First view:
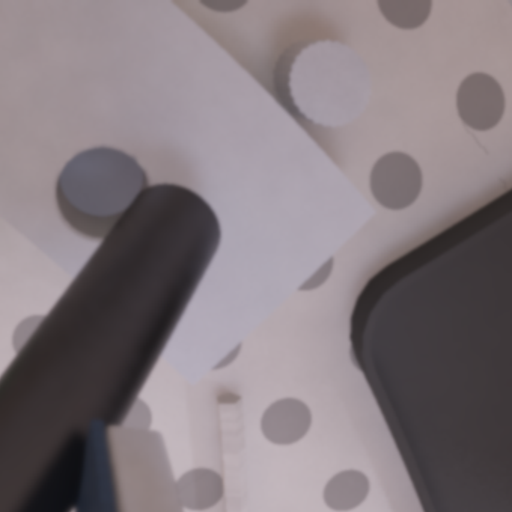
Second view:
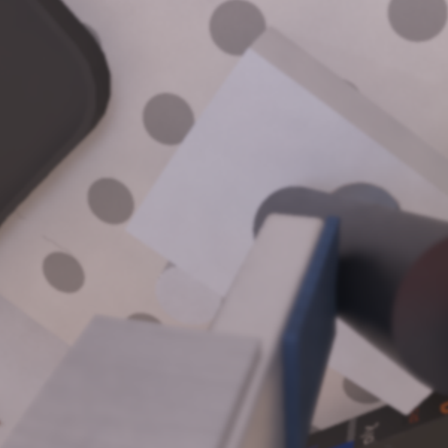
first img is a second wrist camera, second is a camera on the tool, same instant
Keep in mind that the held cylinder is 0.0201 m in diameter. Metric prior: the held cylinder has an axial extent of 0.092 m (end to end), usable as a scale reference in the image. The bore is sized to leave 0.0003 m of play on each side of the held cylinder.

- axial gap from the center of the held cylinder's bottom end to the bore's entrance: 0.0107 m
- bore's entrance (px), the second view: (361, 222)
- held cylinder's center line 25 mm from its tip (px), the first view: (131, 294)
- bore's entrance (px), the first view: (103, 194)
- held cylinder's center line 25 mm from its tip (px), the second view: (322, 242)
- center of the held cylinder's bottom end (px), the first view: (174, 226)
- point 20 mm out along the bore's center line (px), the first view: (105, 214)

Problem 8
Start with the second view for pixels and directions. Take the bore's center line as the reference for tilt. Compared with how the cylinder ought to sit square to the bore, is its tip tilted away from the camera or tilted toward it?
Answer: Away from the camera

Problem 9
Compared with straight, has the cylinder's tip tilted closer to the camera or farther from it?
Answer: Farther from the camera.
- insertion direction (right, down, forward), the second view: [0.02, -0.47, 0.88]
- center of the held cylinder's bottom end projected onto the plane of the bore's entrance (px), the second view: (301, 209)
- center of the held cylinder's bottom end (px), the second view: (294, 228)
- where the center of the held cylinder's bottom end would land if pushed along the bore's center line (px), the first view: (169, 215)
